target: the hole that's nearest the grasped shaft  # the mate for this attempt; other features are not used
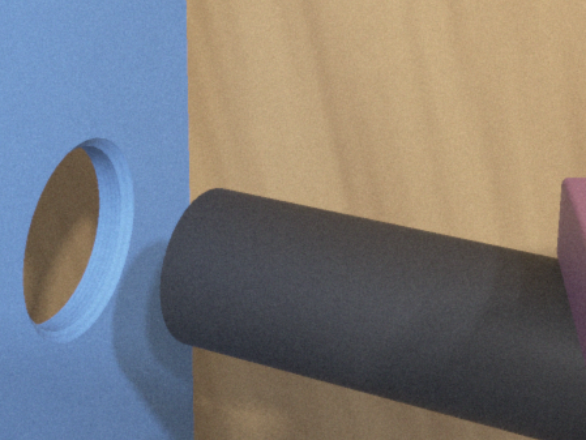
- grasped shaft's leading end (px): (206, 266)
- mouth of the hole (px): (82, 241)
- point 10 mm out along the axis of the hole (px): (172, 261)
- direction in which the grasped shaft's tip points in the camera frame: [-0.91, -0.19, 0.37]
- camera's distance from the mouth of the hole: 12.1 cm
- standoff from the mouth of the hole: 11.9 mm
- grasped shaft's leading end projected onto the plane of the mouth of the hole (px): (102, 242)
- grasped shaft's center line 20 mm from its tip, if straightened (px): (393, 309)
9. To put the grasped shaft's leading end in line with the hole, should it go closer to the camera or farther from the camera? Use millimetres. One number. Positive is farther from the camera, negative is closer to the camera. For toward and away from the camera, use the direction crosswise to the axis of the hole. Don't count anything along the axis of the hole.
-4.1
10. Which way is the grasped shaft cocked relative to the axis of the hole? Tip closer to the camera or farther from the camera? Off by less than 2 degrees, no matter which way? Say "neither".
farther
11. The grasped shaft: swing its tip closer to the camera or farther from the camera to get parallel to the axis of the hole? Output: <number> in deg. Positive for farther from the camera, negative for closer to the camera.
-9
